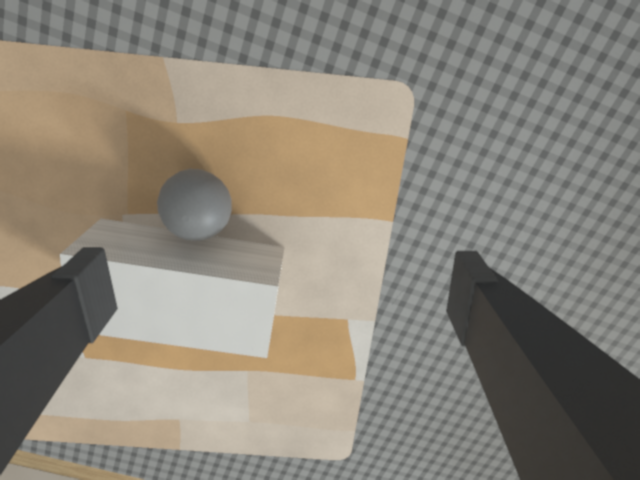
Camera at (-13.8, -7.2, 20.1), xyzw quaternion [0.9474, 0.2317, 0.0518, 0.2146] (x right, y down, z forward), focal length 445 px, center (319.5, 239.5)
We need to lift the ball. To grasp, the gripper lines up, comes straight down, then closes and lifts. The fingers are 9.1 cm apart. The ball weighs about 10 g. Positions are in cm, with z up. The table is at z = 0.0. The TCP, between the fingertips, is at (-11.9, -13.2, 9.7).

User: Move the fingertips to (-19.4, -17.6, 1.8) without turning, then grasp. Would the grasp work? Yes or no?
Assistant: No

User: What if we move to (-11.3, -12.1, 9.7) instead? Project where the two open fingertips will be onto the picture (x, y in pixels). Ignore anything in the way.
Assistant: (146, 256) and (493, 259)
